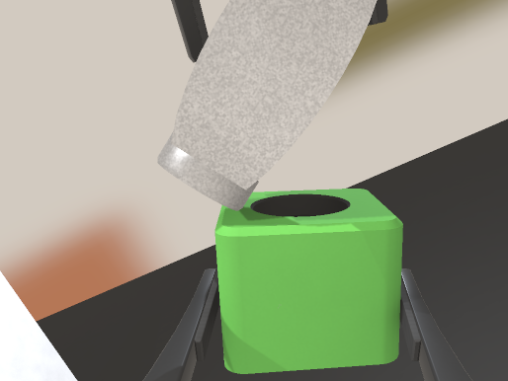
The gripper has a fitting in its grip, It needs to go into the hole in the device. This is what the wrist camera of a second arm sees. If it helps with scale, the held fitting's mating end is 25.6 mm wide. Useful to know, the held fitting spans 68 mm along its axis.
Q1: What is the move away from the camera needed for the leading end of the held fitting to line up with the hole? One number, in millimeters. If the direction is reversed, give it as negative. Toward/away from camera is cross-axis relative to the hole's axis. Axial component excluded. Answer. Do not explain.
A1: 6.1
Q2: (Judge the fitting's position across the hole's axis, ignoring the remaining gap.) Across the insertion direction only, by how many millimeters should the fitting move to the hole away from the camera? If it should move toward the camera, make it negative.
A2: +6.1 mm
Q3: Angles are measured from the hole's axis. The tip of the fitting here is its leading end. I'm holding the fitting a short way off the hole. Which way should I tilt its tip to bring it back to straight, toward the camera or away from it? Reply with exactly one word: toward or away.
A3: away
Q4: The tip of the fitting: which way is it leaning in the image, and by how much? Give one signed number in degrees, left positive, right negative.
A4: 35°
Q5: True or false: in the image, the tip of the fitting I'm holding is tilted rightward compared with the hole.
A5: False
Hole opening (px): (300, 204)
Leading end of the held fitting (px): (198, 186)
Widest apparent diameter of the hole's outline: 95 px
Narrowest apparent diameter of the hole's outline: 22 px
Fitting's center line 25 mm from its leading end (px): (248, 105)
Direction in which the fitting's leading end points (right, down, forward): [-0.53, 0.84, 0.05]
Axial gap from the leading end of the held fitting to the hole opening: 7.5 mm
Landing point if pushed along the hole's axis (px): (201, 214)
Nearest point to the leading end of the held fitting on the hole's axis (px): (299, 178)
